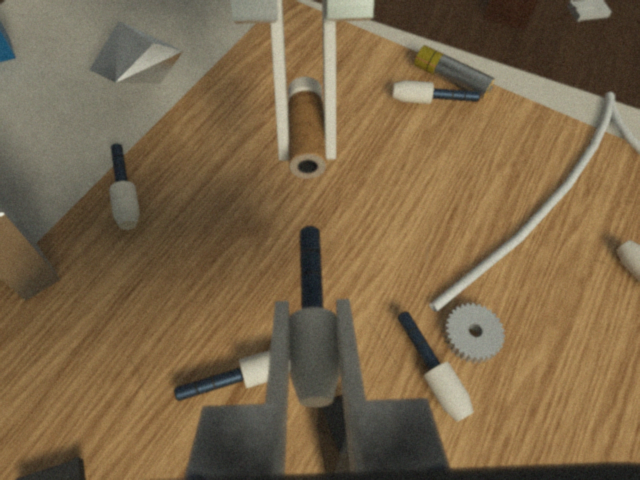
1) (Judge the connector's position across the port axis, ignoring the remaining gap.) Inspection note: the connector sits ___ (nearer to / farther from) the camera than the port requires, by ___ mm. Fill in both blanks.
Nearer to, 2 mm

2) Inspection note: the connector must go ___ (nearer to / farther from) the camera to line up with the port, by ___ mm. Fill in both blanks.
Farther from, 2 mm
